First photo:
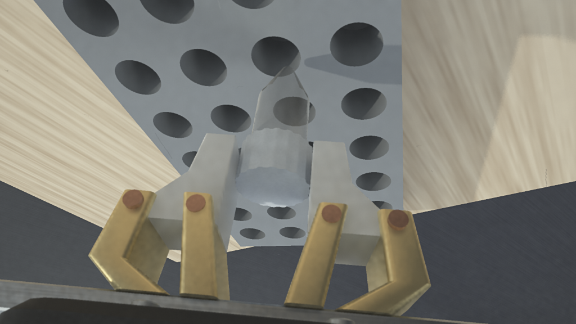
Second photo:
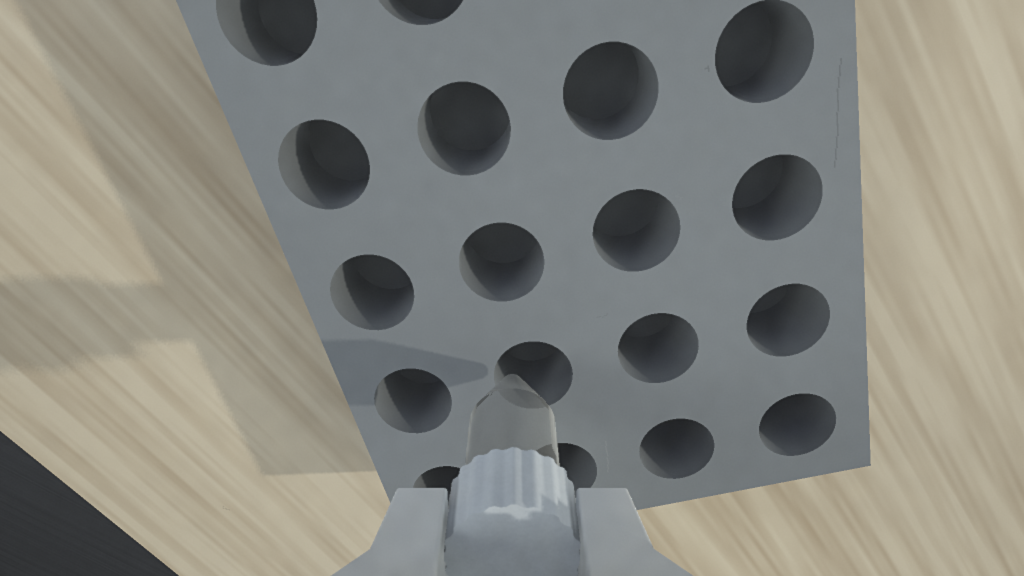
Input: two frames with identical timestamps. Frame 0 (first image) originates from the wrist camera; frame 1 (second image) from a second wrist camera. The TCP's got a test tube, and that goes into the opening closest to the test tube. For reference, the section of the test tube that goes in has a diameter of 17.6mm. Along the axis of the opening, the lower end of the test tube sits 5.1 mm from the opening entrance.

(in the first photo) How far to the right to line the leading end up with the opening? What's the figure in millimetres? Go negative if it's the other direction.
-5.1

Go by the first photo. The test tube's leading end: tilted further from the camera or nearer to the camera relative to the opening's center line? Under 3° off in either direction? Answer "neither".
neither
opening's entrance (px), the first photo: (275, 57)
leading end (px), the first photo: (288, 70)
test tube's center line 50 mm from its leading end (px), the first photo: (272, 187)
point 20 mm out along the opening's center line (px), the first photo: (269, 95)
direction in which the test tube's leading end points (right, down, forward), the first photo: [0.09, -0.81, 0.58]
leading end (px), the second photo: (512, 382)
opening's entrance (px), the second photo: (533, 375)
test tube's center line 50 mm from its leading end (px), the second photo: (512, 555)
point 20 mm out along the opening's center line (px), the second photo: (536, 427)
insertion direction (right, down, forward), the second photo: [0.00, -0.42, 0.91]
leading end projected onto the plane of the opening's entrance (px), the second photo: (512, 370)
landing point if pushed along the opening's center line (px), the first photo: (289, 61)
